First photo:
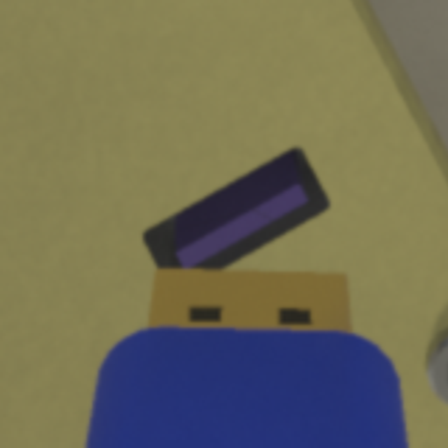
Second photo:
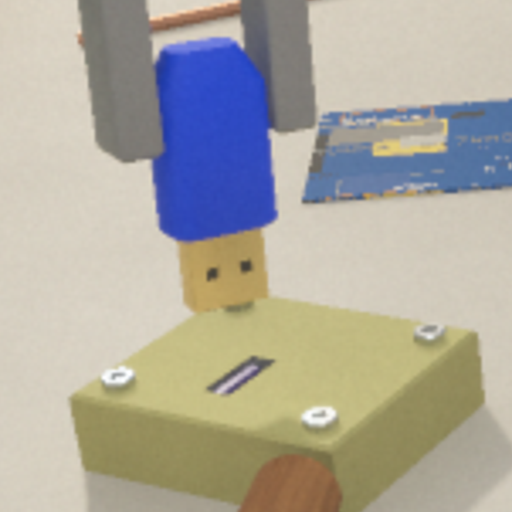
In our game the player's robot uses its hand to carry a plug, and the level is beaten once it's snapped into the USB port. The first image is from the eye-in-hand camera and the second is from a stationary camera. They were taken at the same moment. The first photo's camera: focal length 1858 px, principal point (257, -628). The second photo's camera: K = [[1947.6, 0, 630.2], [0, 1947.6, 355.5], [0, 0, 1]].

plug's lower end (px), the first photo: (250, 305)

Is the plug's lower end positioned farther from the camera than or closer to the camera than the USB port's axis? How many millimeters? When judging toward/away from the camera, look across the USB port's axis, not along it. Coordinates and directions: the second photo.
closer, 0.1 mm

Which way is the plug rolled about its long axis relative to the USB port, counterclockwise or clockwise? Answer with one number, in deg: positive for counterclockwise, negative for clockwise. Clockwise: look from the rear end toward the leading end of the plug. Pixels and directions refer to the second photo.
-29
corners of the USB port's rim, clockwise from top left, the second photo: (202, 390), (251, 355), (277, 360), (229, 395)
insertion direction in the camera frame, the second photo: [0.06, 0.89, 0.44]
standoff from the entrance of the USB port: 12.5 mm
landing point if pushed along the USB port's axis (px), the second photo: (239, 375)
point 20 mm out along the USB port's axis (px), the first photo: (253, 366)
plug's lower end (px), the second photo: (227, 301)
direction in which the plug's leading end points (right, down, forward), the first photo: [0.01, 0.00, 1.00]
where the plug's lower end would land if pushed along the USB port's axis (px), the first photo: (239, 220)
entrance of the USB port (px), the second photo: (240, 375)
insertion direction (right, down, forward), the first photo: [-0.06, 0.03, 1.00]
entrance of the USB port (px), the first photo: (236, 220)

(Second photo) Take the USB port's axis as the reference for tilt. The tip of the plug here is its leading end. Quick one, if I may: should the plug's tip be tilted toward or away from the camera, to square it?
Away

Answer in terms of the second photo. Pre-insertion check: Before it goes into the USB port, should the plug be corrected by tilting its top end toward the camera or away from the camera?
Its top end should be tilted 3° toward the camera.
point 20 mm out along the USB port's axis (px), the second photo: (221, 255)

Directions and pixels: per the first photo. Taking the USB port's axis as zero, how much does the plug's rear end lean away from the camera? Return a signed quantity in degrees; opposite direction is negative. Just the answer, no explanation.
1
